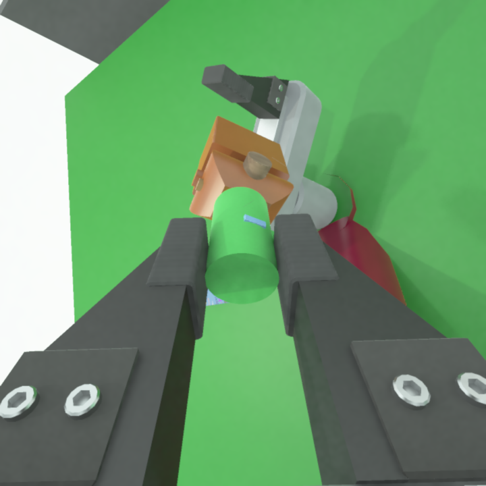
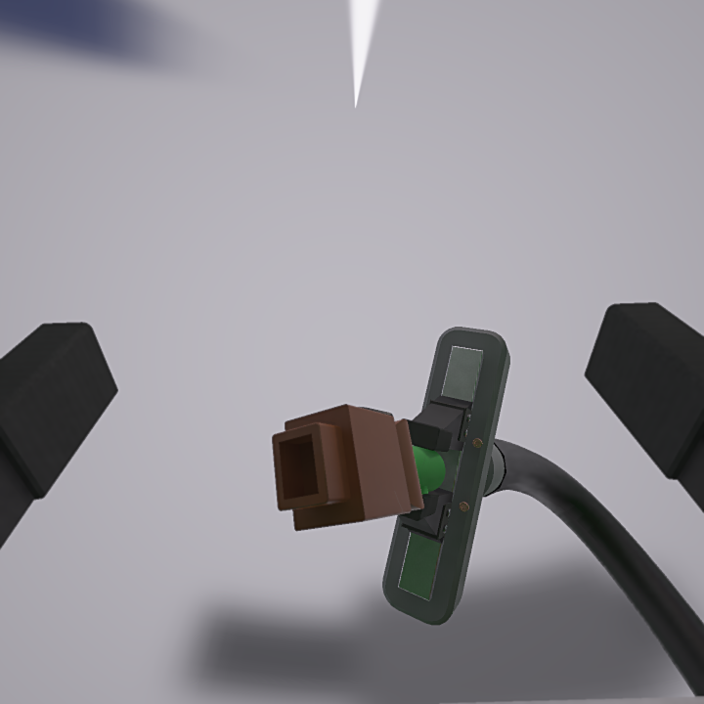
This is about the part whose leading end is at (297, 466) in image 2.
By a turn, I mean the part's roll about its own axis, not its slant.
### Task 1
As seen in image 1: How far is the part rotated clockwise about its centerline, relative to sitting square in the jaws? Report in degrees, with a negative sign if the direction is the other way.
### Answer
26
